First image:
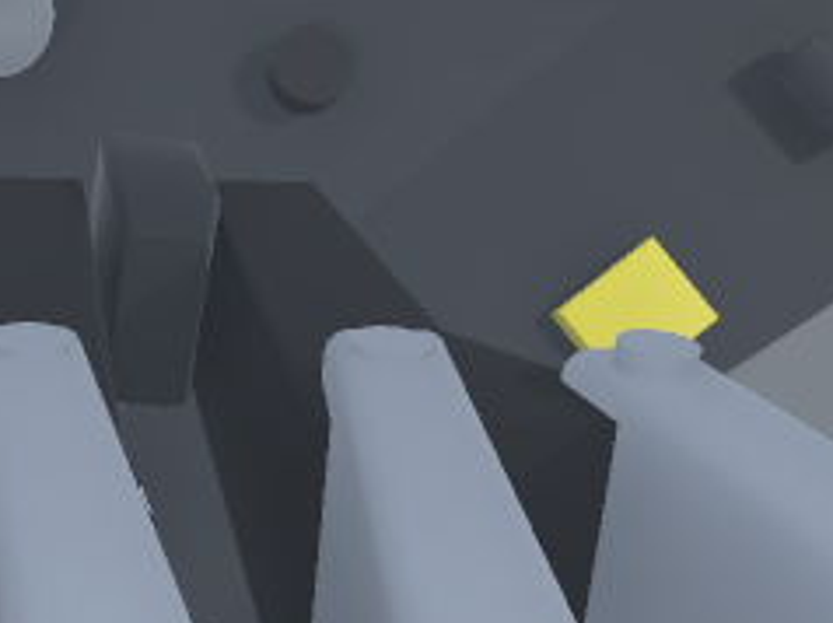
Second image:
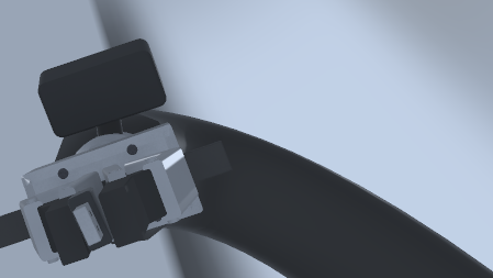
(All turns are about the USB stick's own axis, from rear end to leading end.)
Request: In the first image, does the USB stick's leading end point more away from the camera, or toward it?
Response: away

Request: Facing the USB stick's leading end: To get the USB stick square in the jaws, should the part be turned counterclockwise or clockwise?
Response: clockwise

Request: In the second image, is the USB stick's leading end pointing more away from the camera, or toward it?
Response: toward
